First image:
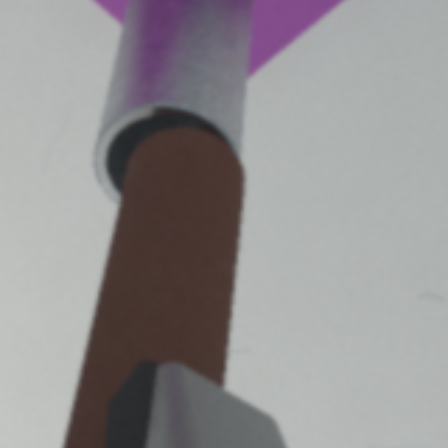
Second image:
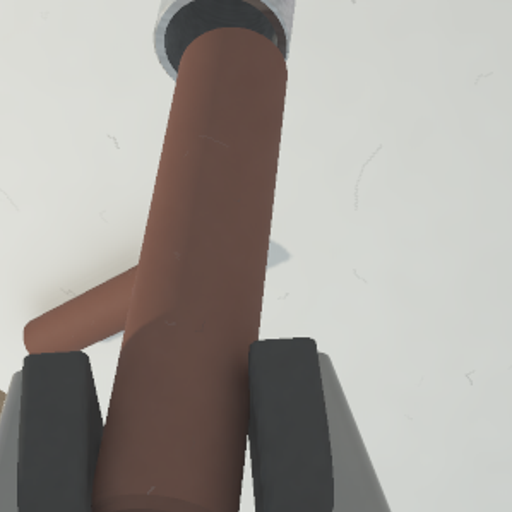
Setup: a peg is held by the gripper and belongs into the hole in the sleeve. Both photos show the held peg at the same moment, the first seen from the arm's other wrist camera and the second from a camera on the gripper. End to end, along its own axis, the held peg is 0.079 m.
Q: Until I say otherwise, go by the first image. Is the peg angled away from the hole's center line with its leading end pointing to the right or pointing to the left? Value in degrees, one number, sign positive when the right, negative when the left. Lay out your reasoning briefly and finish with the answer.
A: Leading end at [187, 173]
30 mm back along its center line: [163, 315]
If it were straight, that would be at [167, 320]
The difference has a component of 5.4 px to the left
At about 8.24 px/mm, that's 5.4 / 8.24 = 0.7 mm
Its rear end leans asin(0.7 / 30) = 1° that way, so its leading end points to the right
Answer: +1

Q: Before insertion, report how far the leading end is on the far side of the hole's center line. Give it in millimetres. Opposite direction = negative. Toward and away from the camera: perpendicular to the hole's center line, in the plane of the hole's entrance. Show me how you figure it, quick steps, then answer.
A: The first image: leading end at [187, 173], hole at [166, 166]
The second image: leading end at [233, 70], hole at [220, 46]
Let g be the gap along the axis, d the offset away from the first image's camera, and s the offset to the right in the first image
s ≈ 3.0 mm
In the first image it looks 0.6 mm out along the axis: 0.59 g + 0.81 d - 0.01 s = 0.6
In the second image it looks 2.6 mm across the axis (right is positive): -0.81 d + 0.59 s = 2.6
Solving: g = 2.5 mm, d = -1.0 mm
Answer: -1.0

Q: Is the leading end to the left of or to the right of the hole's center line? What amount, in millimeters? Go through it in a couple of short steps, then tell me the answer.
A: Leading end at [187, 173], hole at [166, 166]
Gap along the axis ≈ 2.5 mm
Pushed straight in, it lands at [188, 163]
Its miss has a component of 21.5 px to the right
Scale that way ≈ 7.06 px/mm
Offset = 21.5 / 7.06 = 3.0 mm
Answer: 3.0 mm right

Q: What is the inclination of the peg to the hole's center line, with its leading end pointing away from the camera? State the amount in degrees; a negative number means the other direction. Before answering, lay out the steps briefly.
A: Leading end at [187, 173]
30 mm back along its center line: [163, 315]
If it were straight, that would be at [167, 320]
The difference has a component of 4.0 px nearer to the camera
At about 6.33 px/mm, that's 4.0 / 6.33 = 0.6 mm
Its rear end leans asin(0.6 / 30) = 1° that way, so its leading end points further from the camera
Answer: +1
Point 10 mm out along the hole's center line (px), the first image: [159, 209]
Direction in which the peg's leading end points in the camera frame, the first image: [0.11, -0.43, 0.89]
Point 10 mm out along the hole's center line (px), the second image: [212, 91]
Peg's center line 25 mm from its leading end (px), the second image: [215, 186]
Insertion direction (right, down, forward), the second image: [0.16, -0.85, 0.50]
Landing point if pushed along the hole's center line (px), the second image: [235, 59]

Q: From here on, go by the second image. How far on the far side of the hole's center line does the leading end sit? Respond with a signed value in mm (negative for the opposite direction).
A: +1.9

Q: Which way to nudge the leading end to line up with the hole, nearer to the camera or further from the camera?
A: Nearer
